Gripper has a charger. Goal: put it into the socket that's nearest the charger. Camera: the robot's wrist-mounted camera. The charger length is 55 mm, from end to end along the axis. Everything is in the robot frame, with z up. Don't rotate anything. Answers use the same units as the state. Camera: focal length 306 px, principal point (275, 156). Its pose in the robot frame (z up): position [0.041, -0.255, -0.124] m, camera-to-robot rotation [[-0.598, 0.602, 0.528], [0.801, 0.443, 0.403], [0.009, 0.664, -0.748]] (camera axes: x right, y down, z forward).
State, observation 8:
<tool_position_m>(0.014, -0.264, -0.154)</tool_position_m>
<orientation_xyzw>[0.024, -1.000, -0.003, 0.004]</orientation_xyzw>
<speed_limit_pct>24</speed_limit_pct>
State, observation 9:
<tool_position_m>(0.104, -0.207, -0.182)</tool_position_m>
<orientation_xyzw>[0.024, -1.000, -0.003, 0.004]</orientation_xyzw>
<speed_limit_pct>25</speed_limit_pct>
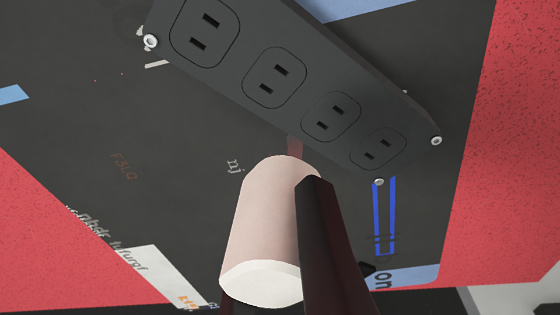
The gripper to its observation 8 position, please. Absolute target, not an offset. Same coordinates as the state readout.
(0.014, -0.264, -0.154)
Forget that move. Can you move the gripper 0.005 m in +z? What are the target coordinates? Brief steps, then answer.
Now at (0.104, -0.207, -0.182)
Move by (0.000, 0.000, 0.005)
x: 0.104 + 0.000 = 0.104
y: -0.207 + 0.000 = -0.207
z: -0.182 + 0.005 = -0.177
Final answer: (0.104, -0.207, -0.177)
